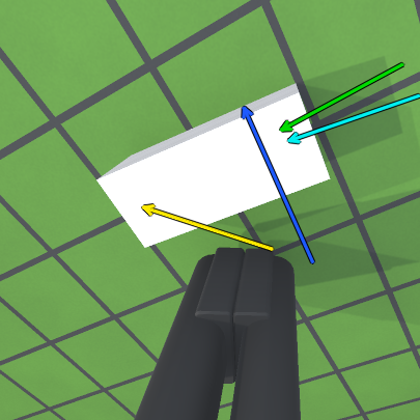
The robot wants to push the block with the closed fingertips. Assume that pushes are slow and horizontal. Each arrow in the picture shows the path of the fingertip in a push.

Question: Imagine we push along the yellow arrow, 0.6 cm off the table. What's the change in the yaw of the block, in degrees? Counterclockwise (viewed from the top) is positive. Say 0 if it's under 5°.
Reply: -28
